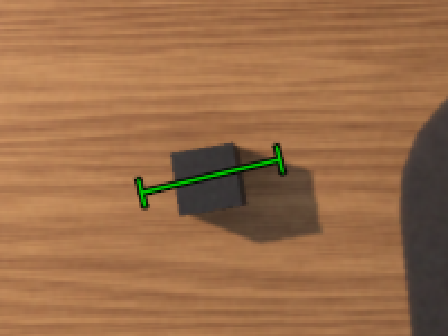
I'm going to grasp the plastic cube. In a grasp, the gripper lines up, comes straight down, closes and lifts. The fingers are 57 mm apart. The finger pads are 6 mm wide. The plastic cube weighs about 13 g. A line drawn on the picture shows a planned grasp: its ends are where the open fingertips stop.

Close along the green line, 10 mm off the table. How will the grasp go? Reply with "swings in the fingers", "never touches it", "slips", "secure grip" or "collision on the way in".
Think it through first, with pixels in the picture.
Open fingertips: (141, 192) and (279, 159)
Way in: clear.
The fingers overlap it by 14 mm from their tips.
Width at the pads: 24 mm
Once gripped, the pads press on it head-on.
Weight: about 13 g
Center of mass: (209, 179), 2 mm horizontally from the middle of where it's gripped
The pads can hold that.
Answer: secure grip
